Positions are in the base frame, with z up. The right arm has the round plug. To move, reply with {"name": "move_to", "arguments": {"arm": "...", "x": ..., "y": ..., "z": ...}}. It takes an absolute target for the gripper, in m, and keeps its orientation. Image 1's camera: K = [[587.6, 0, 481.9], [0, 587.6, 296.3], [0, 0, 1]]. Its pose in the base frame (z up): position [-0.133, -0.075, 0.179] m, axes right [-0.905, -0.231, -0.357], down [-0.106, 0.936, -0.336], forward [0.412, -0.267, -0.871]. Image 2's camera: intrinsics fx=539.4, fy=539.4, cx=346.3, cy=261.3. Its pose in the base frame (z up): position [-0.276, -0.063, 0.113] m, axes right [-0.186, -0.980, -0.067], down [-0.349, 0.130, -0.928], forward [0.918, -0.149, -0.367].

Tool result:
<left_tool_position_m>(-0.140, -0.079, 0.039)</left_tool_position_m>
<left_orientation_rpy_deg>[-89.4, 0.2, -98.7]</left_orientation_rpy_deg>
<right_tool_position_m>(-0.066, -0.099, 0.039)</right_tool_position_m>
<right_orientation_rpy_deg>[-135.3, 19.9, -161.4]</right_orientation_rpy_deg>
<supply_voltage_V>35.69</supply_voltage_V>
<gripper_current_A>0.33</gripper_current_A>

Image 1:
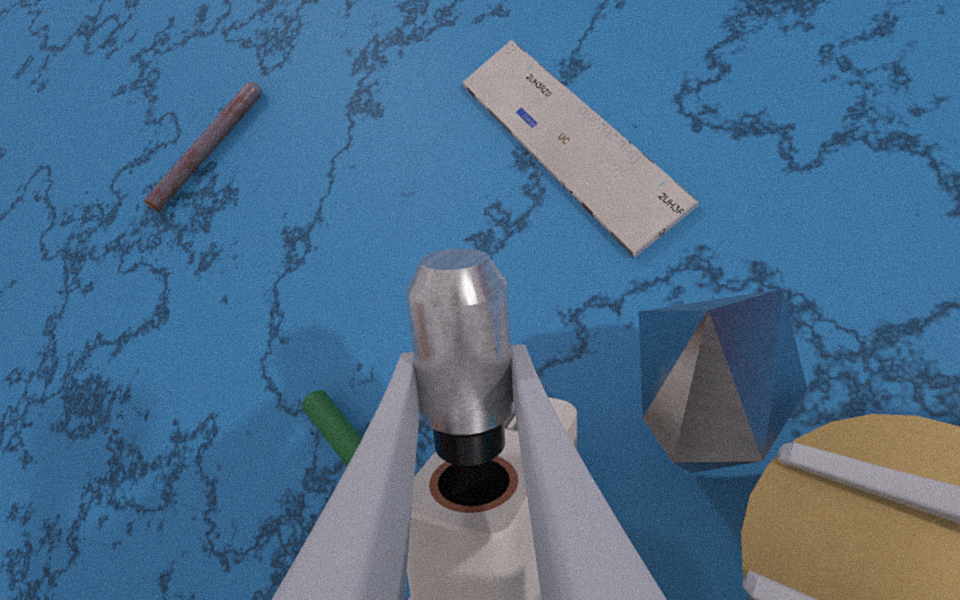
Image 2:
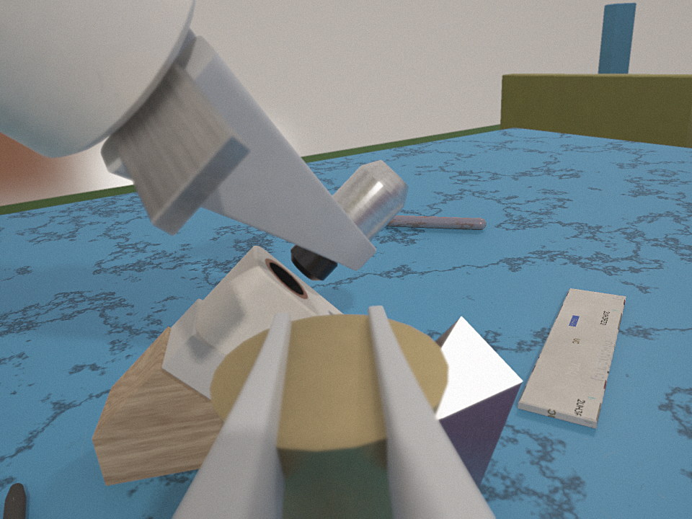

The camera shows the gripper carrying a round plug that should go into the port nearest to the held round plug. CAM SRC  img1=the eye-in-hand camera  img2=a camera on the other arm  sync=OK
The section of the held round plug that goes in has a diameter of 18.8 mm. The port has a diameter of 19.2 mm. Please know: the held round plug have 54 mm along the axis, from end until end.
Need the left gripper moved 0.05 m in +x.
{"name": "move_to", "arguments": {"arm": "left", "x": -0.090, "y": -0.079, "z": 0.039}}
